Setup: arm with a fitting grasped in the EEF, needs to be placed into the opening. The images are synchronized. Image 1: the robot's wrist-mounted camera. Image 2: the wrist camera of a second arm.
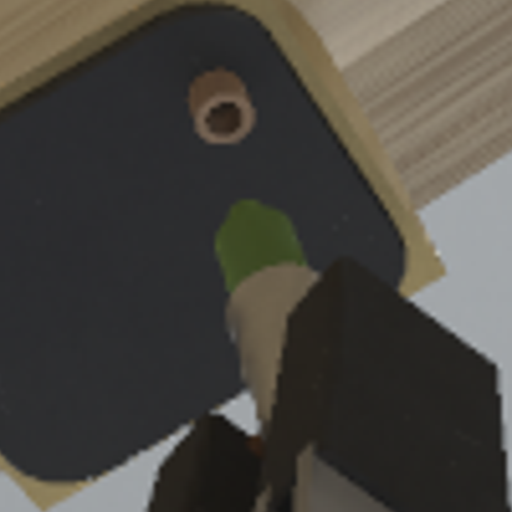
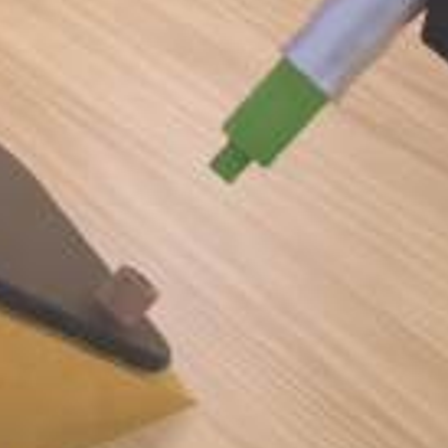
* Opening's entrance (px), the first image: [224, 119]
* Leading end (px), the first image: [246, 215]
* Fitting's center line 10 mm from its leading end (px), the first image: [264, 266]
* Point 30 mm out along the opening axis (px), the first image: [274, 262]
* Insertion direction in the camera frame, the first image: [-0.24, -0.44, 0.87]
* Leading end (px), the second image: [219, 174]
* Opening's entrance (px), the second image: [141, 279]
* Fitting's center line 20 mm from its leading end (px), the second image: [319, 64]
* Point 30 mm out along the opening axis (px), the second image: [286, 119]
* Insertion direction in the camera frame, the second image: [-0.65, 0.72, 0.24]
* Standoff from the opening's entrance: 18.3 mm
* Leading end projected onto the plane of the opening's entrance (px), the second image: [132, 271]
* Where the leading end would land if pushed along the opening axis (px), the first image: [218, 131]
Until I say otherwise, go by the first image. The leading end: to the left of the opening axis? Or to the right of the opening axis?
Left
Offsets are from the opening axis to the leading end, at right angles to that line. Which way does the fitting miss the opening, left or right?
left
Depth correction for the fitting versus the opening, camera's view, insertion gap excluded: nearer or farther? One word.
nearer
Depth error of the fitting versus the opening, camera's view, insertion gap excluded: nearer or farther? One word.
farther
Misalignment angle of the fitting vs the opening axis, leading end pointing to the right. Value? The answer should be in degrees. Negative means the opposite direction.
-0.3
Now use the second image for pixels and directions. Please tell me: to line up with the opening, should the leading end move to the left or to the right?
Right
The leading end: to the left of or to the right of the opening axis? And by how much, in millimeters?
Left, 1.8 mm
